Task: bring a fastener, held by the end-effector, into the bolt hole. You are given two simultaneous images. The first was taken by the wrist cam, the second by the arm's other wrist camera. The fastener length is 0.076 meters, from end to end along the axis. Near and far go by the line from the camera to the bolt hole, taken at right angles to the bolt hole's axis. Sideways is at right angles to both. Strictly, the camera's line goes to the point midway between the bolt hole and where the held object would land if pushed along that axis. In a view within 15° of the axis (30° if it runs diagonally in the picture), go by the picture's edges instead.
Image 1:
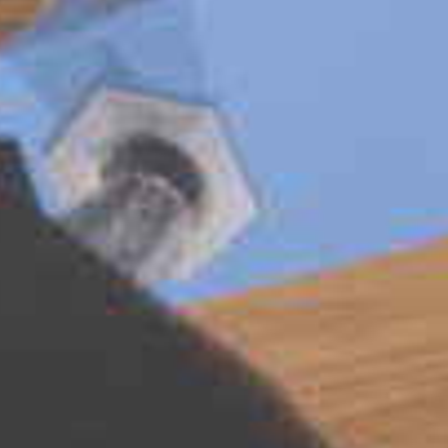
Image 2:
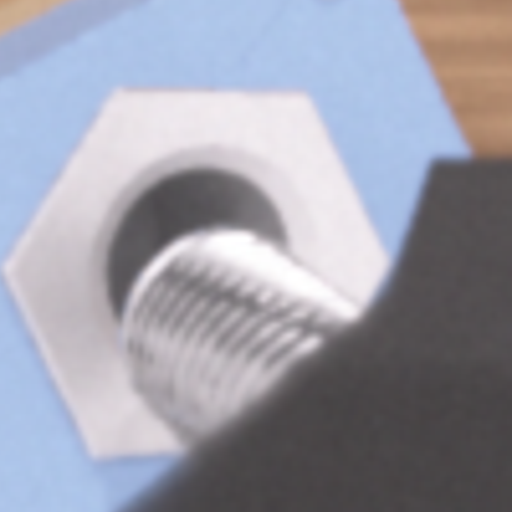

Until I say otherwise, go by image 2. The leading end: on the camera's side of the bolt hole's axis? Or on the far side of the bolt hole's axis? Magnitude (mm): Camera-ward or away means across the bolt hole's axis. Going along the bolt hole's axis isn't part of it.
Camera's side, 3.0 mm
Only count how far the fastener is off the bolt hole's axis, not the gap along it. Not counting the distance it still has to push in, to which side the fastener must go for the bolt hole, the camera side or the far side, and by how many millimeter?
To the far side, 3.0 mm.
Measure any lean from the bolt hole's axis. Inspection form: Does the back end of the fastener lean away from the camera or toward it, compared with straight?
The back end leans 6° away from the camera.
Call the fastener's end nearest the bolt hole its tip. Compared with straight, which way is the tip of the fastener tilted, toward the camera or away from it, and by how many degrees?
Toward the camera, 6°
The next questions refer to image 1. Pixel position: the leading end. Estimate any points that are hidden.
(141, 222)
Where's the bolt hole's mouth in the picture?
(145, 189)
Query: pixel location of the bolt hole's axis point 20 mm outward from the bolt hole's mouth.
(100, 254)
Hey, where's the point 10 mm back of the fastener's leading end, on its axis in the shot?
(115, 244)
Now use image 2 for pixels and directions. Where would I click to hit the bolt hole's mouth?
(207, 266)
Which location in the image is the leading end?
(211, 321)
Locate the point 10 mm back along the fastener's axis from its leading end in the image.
(255, 360)
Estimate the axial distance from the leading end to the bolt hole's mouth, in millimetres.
14.5 mm
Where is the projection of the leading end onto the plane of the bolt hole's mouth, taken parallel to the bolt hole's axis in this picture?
(161, 306)
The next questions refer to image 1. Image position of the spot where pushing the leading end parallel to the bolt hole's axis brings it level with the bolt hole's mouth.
(171, 177)
